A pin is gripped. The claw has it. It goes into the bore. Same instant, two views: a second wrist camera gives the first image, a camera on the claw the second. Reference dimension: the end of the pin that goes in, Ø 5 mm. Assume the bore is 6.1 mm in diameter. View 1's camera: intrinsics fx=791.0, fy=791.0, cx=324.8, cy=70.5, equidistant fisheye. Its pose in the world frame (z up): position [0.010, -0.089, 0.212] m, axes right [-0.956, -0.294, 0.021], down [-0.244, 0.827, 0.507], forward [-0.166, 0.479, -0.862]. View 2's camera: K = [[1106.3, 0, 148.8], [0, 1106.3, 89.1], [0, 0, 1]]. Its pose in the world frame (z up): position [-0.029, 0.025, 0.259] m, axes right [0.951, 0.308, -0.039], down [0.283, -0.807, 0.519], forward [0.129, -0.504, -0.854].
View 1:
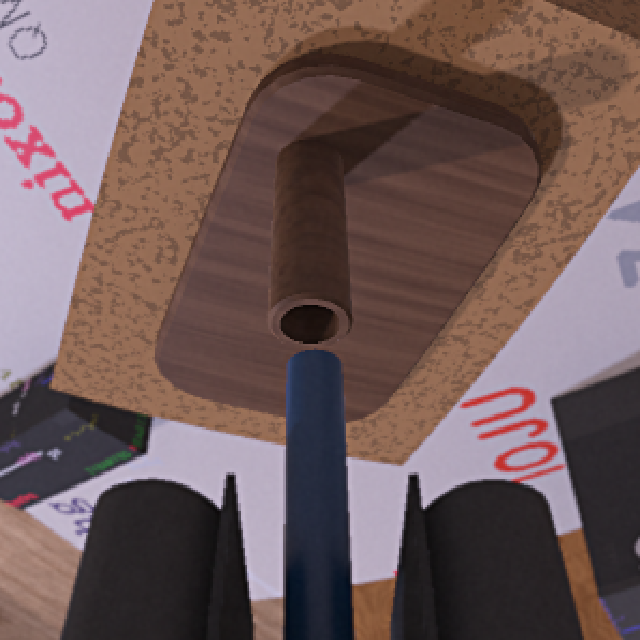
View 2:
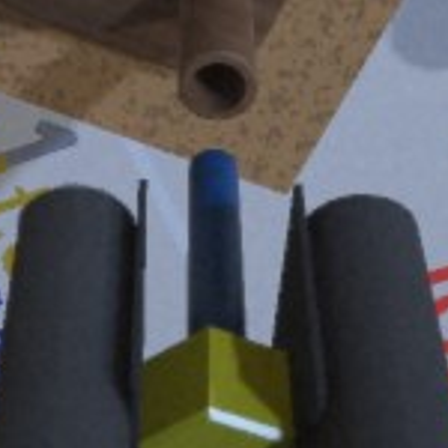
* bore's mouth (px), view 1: [310, 324]
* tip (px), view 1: [314, 366]
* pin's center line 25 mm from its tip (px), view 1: [318, 631]
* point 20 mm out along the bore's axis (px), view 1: [312, 497]
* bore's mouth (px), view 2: [217, 87]
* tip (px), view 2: [213, 169]
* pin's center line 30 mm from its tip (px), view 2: [217, 393]
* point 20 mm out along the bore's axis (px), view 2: [221, 202]
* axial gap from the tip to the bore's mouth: 8.8 mm
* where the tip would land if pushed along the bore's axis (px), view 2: [212, 121]
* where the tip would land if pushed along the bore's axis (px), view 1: [313, 296]
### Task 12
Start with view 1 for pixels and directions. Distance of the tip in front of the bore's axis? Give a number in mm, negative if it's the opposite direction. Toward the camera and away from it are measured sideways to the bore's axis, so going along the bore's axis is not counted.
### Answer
4.2
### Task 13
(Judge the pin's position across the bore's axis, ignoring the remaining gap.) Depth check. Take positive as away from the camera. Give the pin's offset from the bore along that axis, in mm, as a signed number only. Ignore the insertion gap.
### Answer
-4.2
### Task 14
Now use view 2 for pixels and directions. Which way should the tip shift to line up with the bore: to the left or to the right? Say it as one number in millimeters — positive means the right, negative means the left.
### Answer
0.7
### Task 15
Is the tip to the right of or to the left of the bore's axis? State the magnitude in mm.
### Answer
left, 0.7 mm
